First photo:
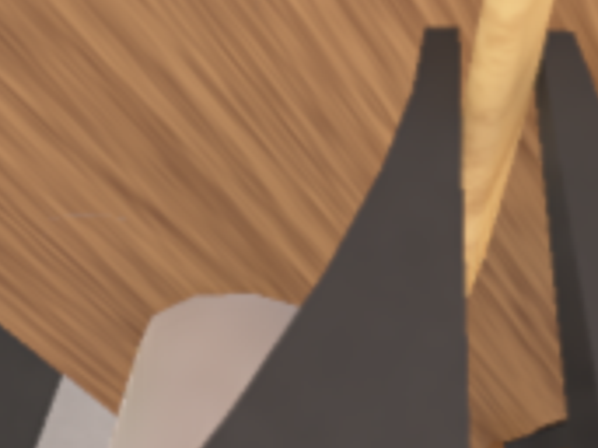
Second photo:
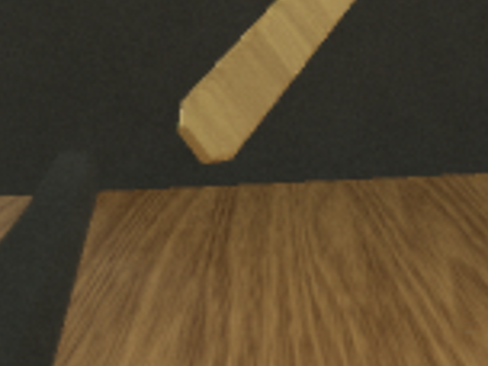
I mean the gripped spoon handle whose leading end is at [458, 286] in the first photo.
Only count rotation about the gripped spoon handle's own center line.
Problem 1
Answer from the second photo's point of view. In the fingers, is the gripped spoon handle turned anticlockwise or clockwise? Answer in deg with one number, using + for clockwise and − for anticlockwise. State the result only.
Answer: -24
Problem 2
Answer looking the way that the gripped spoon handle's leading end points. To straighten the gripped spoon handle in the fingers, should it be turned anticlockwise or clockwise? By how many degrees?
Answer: 24° anticlockwise
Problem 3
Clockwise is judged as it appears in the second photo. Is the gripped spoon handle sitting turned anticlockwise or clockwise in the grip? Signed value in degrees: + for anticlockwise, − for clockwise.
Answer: +24
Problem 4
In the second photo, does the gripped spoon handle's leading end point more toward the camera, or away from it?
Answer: toward
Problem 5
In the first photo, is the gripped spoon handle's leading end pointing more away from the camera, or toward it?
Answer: away
